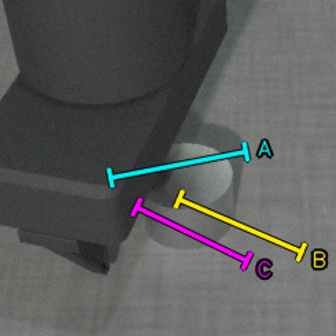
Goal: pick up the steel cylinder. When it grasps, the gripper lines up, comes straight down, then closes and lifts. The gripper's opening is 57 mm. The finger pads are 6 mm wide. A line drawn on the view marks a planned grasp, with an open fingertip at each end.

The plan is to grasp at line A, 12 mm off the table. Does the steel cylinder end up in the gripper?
No
